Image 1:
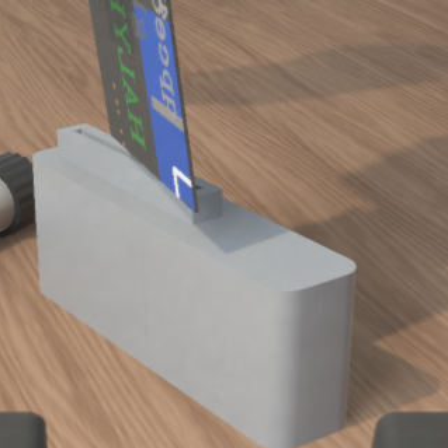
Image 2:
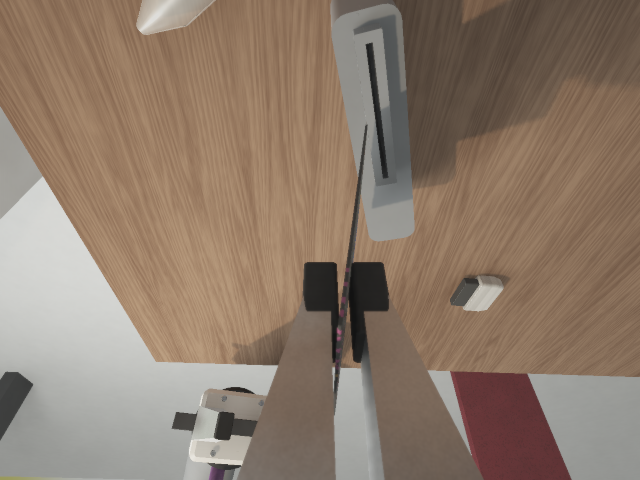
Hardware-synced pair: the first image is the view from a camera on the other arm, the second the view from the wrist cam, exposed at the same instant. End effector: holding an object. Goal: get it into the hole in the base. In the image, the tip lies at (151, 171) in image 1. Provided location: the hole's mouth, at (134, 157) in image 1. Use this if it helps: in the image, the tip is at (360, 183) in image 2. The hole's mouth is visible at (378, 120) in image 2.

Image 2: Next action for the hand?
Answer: Tilt the object's tail end 8° right, pivoting on its tip. Roll it 13° counterclockwise, as seen from its tail end. Move the object 1.1 cm right and 2.4 cm to the near side. Then guide it straight in.
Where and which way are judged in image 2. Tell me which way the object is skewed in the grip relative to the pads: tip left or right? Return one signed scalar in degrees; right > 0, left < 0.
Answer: 9
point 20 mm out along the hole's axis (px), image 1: (133, 81)
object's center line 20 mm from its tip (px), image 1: (139, 91)
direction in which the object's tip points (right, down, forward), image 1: [0.15, 0.85, 0.51]
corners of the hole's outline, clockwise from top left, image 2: (365, 44), (372, 42), (388, 177), (382, 178)
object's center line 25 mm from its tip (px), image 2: (355, 222)
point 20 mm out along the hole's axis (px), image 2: (384, 146)
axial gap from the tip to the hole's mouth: 0.6 cm
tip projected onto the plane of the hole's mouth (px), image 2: (359, 175)
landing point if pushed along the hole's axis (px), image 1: (152, 194)
